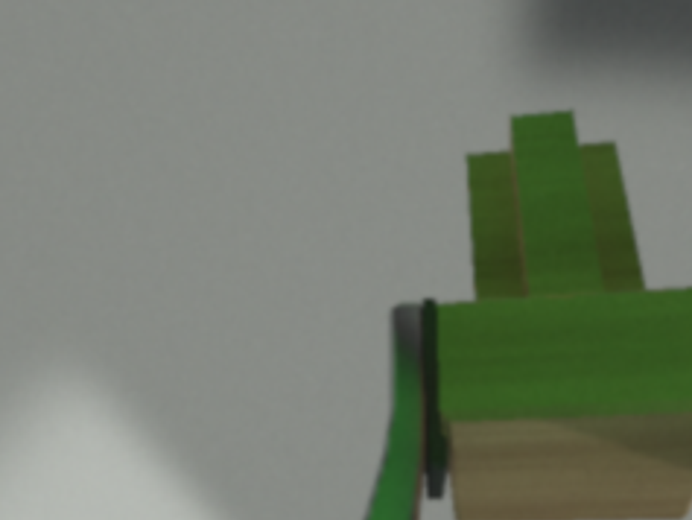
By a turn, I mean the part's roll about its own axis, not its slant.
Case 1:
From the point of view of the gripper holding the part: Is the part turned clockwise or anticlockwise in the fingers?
anticlockwise

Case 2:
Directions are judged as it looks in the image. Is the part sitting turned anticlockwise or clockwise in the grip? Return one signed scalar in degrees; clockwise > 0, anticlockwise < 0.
-8

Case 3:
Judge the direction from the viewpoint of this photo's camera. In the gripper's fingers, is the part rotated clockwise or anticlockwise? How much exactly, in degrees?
8 deg anticlockwise

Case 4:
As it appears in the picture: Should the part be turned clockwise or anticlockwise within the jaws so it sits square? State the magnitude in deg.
8 deg clockwise
